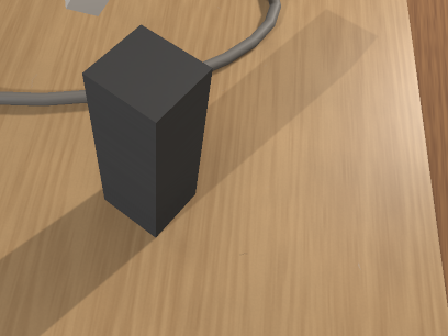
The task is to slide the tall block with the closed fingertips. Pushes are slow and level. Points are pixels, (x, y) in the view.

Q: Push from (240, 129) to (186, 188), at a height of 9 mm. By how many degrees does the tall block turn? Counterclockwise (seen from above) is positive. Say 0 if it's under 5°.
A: -26
